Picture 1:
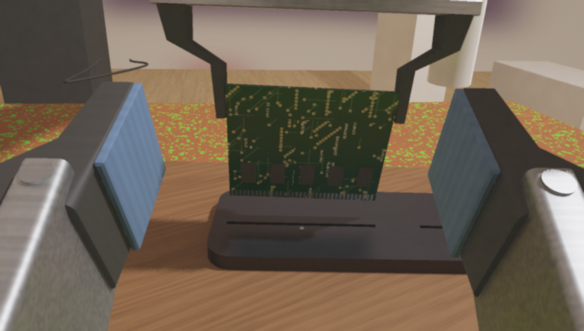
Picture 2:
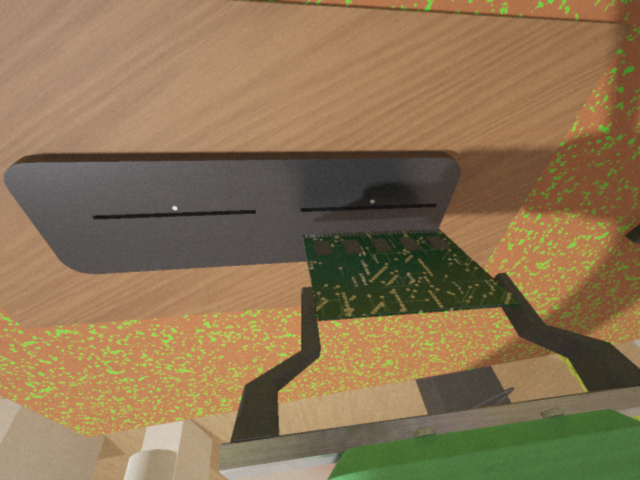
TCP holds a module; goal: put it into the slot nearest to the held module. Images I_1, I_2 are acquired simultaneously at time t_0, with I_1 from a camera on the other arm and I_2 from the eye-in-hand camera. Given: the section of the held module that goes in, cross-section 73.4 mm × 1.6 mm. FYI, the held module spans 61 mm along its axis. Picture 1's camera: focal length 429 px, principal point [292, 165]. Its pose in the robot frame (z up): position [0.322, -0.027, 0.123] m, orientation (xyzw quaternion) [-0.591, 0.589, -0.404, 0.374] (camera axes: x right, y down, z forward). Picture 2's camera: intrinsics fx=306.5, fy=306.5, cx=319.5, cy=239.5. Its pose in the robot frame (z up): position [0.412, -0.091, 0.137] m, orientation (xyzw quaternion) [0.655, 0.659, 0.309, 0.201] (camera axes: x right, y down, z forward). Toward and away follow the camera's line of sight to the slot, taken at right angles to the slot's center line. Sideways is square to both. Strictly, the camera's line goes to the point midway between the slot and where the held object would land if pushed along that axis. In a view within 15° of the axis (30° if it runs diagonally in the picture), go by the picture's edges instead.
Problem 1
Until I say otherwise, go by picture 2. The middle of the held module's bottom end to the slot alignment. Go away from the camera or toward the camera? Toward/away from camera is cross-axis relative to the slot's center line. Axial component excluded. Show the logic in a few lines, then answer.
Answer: Picture 2: leading end at [372, 232], slot at [370, 207]
Picture 1: leading end at [302, 197], slot at [301, 224]
Let g be the gap along the axis, d the offset away from picture 2's camera, and s the offset to the right in picture 2
s ≈ -4.2 mm
In picture 2 it looks 12.3 mm out along the axis: 0.65 g + 0.76 d + 0.01 s = 12.3
In picture 1 it looks 13.5 mm out along the axis: 0.86 g + 0.44 d - 0.27 s = 13.5
Solving: g = 10.8 mm, d = 7.0 mm
=> Toward

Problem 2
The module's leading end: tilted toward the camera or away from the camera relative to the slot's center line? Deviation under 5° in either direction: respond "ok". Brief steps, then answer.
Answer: Leading end at [372, 232]
50 mm back along its center line: [410, 291]
If it were straight, that would be at [405, 314]
The difference has a component of 16.0 px toward the camera
At about 1.39 px/mm, that's 16.0 / 1.39 = 11.5 mm
Its tail end leans asin(11.5 / 50) = 13° that way, so its leading end points away from the camera
=> Away

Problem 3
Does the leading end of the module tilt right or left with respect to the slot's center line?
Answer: Left
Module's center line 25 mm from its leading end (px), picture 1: [306, 157]
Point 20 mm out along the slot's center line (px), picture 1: [303, 188]
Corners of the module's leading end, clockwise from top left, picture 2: [305, 234], [436, 229], [436, 231], [305, 236]
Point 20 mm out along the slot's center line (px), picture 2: [381, 232]
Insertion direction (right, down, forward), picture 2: [-0.14, -0.67, 0.73]
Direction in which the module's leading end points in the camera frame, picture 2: [-0.14, -0.46, 0.88]
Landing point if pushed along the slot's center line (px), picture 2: [367, 219]
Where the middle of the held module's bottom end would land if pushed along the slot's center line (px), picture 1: [301, 216]

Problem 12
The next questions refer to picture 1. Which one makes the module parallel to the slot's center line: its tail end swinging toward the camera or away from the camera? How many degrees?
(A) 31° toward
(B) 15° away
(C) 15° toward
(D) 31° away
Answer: B

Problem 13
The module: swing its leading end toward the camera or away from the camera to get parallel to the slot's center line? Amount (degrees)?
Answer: 15° toward
